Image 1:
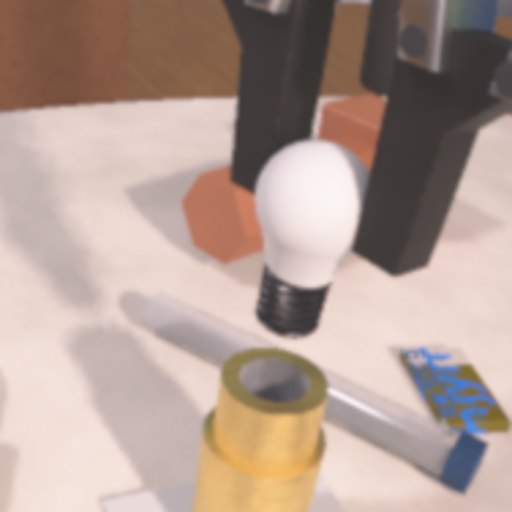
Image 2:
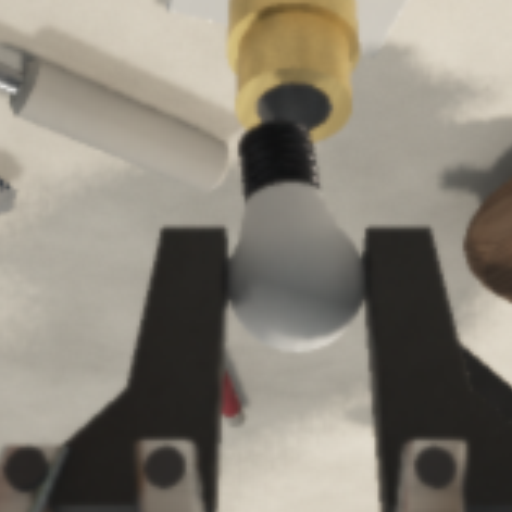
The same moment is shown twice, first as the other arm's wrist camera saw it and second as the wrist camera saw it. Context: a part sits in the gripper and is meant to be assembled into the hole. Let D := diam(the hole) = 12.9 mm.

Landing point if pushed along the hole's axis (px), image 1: (278, 363)
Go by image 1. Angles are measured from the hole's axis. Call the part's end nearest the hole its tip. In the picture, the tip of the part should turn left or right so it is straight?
right
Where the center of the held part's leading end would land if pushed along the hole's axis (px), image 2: (274, 93)
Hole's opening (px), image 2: (293, 108)
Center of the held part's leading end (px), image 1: (286, 317)
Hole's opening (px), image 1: (275, 379)
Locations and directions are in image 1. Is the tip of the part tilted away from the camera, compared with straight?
Yes
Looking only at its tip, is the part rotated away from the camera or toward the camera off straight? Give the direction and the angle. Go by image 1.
Away from the camera, 7°
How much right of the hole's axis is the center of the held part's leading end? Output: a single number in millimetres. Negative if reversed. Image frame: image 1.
0
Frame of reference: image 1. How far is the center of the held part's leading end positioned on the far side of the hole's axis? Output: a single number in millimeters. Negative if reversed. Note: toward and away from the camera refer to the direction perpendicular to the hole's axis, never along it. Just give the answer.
5
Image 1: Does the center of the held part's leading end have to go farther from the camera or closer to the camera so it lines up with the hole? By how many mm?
5 mm closer
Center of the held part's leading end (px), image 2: (274, 140)
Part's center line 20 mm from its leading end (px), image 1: (310, 225)
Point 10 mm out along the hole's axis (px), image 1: (283, 333)
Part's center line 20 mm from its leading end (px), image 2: (291, 251)
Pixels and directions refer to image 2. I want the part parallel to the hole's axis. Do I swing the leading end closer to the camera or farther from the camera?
Farther
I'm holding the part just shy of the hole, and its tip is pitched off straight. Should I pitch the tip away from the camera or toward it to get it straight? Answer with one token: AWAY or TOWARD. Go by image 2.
AWAY
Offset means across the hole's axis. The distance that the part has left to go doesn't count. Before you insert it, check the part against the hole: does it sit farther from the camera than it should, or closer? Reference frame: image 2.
Closer
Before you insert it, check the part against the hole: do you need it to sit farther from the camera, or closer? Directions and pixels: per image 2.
Farther
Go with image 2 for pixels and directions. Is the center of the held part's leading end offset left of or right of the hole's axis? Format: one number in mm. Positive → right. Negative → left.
-3
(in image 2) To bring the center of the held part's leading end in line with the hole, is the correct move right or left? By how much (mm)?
3 mm right
